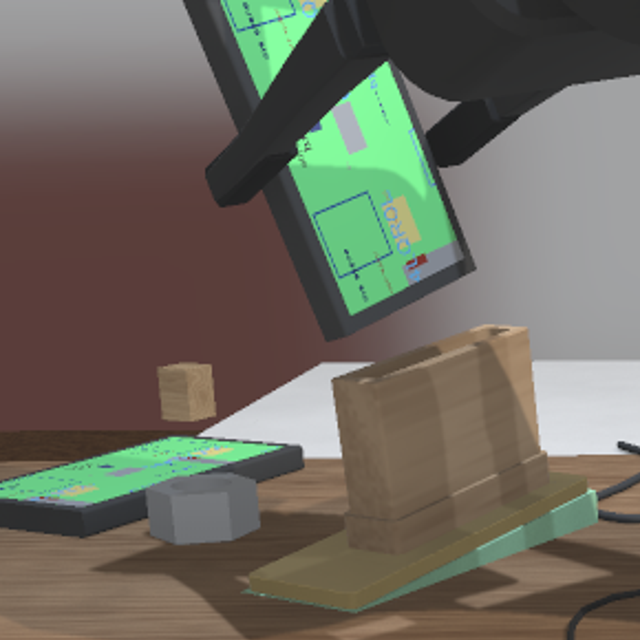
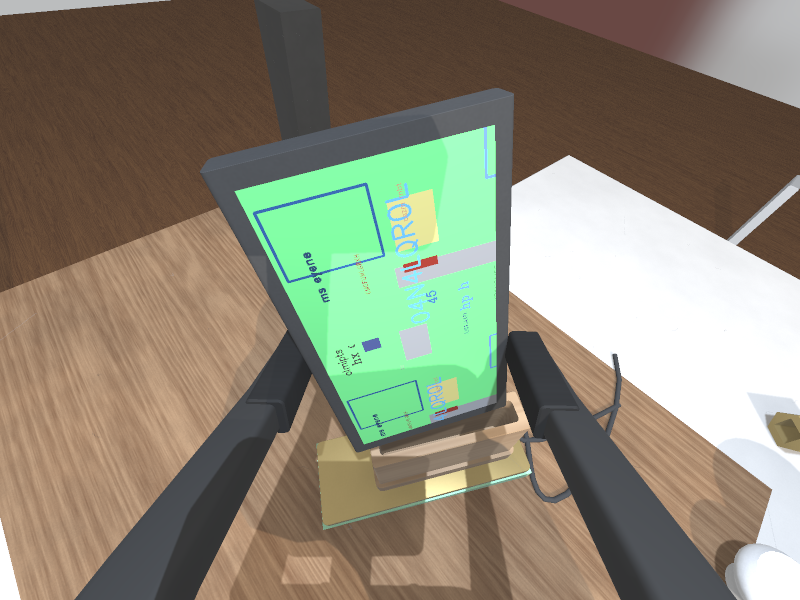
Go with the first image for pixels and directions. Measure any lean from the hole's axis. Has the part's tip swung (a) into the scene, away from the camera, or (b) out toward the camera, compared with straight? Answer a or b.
b

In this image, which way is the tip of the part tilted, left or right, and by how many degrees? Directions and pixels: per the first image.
Right, 15 degrees

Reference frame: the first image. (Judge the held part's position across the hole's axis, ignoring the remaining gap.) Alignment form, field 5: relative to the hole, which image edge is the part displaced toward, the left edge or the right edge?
Left edge

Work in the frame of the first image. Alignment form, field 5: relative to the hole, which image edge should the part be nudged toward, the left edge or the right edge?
Right edge

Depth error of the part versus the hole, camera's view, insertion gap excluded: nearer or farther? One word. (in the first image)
nearer
